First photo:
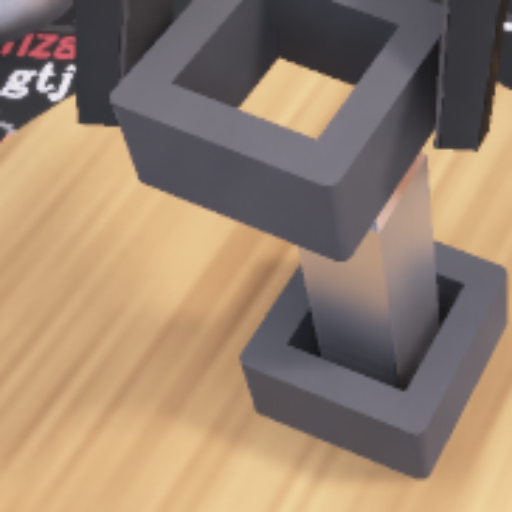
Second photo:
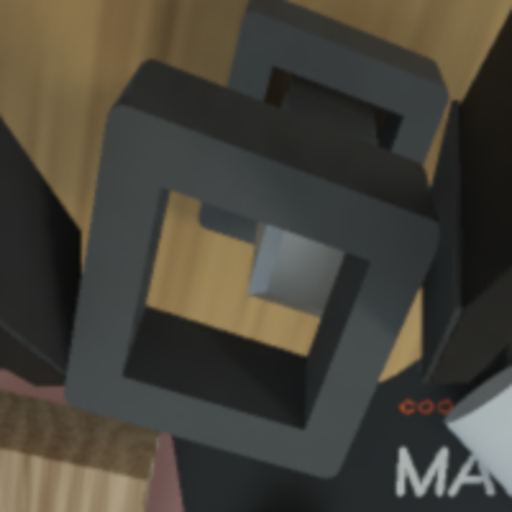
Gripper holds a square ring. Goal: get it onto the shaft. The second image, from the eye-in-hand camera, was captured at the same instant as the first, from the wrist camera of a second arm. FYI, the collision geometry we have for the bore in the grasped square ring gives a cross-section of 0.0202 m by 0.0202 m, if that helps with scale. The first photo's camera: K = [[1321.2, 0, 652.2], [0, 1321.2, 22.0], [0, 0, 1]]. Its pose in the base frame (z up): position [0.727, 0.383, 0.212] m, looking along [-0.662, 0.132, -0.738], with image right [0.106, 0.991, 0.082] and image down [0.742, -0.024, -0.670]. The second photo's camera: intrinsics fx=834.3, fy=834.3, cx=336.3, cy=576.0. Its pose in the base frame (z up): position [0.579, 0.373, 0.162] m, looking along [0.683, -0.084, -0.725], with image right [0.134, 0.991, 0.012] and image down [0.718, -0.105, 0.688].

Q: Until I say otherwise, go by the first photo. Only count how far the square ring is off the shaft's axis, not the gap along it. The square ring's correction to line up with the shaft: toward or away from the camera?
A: Toward

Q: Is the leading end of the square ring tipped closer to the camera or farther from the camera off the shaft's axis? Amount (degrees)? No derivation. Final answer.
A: 0 deg
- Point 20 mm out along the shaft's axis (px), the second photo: (315, 350)
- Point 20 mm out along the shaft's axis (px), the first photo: (343, 72)
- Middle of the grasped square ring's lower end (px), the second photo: (250, 254)

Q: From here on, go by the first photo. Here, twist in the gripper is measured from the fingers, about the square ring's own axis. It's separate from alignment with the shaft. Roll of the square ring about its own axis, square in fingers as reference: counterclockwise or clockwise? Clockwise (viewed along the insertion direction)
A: Clockwise
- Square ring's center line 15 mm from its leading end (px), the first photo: (290, 61)

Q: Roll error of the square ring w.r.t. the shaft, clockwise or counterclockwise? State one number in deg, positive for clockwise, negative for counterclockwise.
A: 1
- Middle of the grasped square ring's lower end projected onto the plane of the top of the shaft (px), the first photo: (305, 146)
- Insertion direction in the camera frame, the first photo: [-0.08, 0.67, 0.74]
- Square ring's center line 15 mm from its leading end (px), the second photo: (241, 314)
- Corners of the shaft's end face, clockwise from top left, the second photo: (289, 214), (368, 242), (341, 316), (266, 292)

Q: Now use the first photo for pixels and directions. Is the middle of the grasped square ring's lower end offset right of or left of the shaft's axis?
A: Left
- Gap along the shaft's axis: 2.8 mm
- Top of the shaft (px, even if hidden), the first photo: (357, 167)
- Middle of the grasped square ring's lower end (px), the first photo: (303, 134)
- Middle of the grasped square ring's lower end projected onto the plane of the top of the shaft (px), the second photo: (252, 244)
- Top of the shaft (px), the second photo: (316, 267)
